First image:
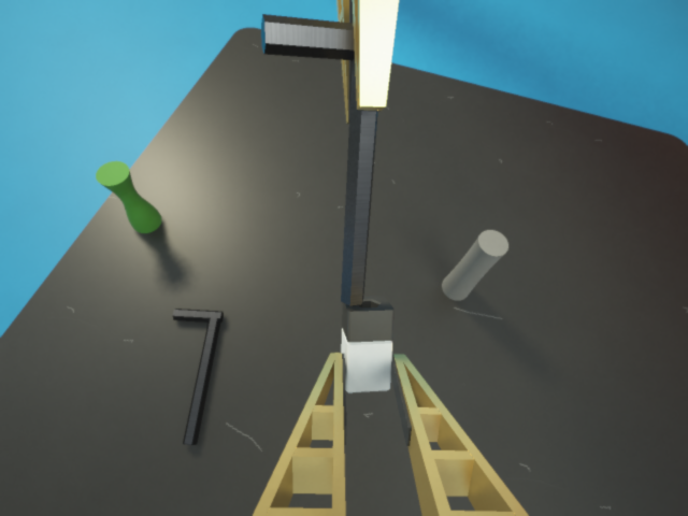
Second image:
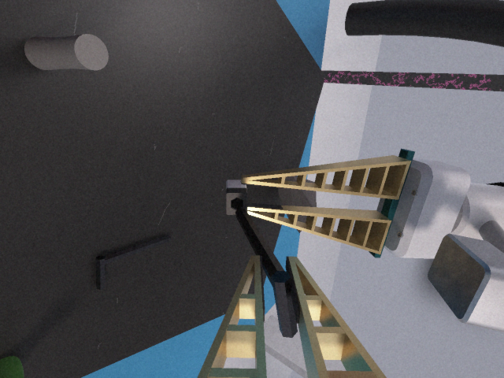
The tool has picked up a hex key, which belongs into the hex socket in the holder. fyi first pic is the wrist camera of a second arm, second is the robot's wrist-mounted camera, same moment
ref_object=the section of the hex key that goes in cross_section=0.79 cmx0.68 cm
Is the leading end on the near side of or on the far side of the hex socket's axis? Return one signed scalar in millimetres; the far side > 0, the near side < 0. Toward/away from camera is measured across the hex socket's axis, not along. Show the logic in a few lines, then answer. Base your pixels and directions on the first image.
The first image: leading end at (352, 301), hex socket at (367, 303)
The second image: leading end at (240, 212), hex socket at (237, 204)
Let g be the gap along the axis, d the offset away from the first image's camera, and s the offset to the right in the first image
s ≈ -4.9 mm
In the first image it looks 0.5 mm out along the axis: 0.94 g + 0.34 d + 0.01 s = 0.5
In the second image it looks 1.9 mm across the axis (right is positive): -0.96 d + 0.27 s = 1.9
Solving: g = 1.8 mm, d = -3.4 mm
Answer: -3.4
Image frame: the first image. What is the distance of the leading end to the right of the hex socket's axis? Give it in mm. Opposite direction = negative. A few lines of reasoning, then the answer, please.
Leading end at (352, 301), hex socket at (367, 303)
Gap along the axis ≈ 1.8 mm
Pushed straight in, it lands at (352, 306)
Its miss has a component of 15.0 px left
Scale that way ≈ 3.07 px/mm
Offset = 15.0 / 3.07 = 4.9 mm
Answer: -4.9
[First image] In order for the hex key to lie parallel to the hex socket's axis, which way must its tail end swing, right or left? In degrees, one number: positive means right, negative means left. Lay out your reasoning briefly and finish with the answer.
Leading end at (352, 301)
50 mm back along its center line: (362, 139)
If it were straight, that would be at (356, 138)
The difference has a component of 6.5 px right
At about 3.57 px/mm, that's 6.5 / 3.57 = 1.8 mm
Its tail end leans asin(1.8 / 50) = 2° that way, so its leading end points left
Answer: -2
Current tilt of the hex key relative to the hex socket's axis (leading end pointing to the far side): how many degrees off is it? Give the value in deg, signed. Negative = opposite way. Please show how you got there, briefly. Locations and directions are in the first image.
If it were straight, the hex key would be seen about 70° from end-on
It's seen about 60° from end-on
Its tail end leans 70 - 60 = 10° to the near side, so its leading end points to the far side
Answer: 10
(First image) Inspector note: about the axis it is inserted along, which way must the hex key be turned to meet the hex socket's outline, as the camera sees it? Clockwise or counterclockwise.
clockwise
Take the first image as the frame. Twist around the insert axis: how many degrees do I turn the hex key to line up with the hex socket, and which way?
10°, clockwise
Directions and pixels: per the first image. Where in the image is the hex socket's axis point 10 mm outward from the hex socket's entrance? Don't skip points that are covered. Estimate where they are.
(368, 274)
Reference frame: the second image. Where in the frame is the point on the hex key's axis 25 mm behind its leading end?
(250, 230)
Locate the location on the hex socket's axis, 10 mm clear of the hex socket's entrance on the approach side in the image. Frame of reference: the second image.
(237, 210)
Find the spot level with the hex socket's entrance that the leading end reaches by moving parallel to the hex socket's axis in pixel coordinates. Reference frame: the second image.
(240, 211)
